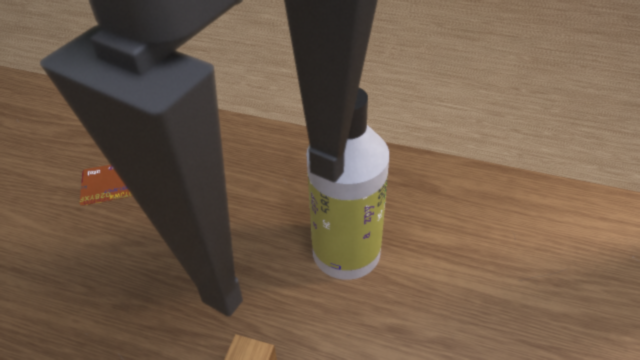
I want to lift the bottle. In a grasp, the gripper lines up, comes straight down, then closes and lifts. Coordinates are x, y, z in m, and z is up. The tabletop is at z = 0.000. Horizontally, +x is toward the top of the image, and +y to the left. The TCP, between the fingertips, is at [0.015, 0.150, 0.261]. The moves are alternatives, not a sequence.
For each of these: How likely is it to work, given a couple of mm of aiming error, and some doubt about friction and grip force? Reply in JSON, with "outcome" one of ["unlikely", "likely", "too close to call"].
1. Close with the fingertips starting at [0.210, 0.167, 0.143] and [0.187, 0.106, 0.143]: {"outcome": "unlikely"}
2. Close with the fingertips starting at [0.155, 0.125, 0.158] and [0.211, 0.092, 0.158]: {"outcome": "too close to call"}
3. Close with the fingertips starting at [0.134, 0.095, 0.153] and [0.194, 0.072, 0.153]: {"outcome": "unlikely"}
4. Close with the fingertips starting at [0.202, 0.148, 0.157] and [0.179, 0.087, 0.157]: {"outcome": "likely"}
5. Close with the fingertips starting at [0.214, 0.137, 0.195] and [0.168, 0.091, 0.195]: {"outcome": "unlikely"}
